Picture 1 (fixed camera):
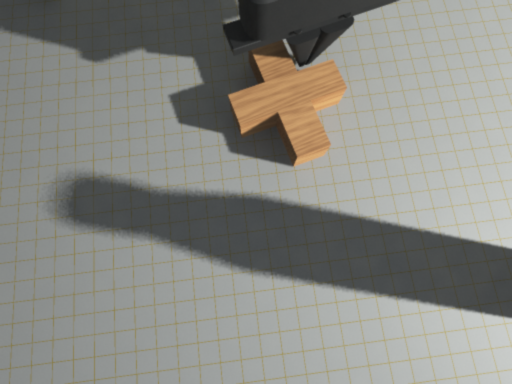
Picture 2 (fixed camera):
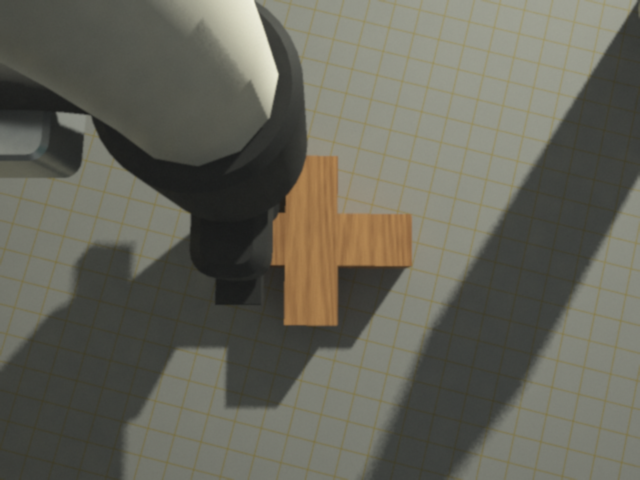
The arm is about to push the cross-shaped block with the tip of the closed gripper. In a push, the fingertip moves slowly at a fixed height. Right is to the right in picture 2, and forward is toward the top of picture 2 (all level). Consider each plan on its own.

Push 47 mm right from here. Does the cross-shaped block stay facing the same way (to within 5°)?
No.

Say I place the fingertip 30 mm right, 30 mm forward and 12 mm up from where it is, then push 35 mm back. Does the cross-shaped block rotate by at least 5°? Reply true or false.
false

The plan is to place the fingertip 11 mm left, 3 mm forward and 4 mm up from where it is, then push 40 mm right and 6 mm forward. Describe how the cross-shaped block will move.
It slides, and turns clockwise by about 20° (seen from above).

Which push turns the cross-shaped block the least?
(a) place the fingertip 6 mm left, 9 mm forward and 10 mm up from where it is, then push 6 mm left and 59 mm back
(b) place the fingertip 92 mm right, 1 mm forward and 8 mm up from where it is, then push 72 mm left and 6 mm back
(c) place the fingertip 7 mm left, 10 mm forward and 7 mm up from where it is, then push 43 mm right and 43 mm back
(c)

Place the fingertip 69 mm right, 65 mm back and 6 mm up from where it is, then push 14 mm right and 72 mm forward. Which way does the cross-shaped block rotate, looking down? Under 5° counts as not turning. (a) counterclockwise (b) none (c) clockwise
a

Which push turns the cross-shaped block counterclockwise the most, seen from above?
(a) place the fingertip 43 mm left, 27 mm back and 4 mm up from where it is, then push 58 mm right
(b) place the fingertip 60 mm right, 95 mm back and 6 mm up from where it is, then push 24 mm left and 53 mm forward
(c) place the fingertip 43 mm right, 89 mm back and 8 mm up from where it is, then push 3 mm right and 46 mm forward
(c)

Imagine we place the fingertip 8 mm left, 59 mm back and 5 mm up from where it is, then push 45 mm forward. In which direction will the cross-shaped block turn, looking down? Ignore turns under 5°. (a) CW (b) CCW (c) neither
a

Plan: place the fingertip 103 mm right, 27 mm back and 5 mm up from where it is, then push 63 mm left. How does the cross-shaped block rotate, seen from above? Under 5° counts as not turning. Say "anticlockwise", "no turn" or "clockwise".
no turn

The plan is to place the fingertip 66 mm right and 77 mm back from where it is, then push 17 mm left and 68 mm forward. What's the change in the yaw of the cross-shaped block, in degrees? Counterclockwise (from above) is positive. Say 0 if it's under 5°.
38

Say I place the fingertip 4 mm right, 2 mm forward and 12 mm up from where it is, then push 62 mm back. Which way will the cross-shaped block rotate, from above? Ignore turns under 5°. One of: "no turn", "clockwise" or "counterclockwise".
counterclockwise

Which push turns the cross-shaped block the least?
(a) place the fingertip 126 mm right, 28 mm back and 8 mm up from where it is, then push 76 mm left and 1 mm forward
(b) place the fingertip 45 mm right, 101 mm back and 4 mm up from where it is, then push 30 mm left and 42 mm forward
(a)
